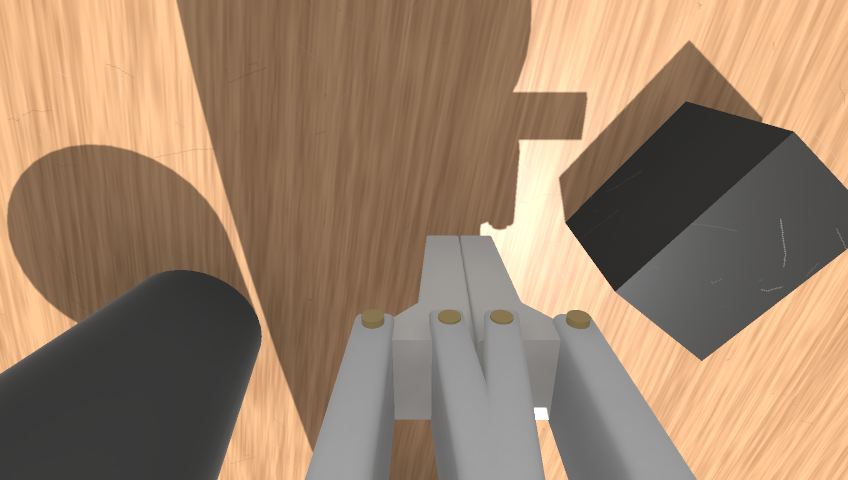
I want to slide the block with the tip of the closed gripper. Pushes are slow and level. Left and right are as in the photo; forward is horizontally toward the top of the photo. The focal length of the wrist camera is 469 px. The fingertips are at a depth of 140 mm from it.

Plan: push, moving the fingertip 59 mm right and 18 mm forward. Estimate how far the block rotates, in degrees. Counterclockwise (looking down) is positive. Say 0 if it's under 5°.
0

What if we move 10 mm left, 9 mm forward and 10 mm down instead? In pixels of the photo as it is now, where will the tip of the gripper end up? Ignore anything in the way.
(425, 226)

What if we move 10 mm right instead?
(490, 266)

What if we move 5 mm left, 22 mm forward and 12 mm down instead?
(441, 184)
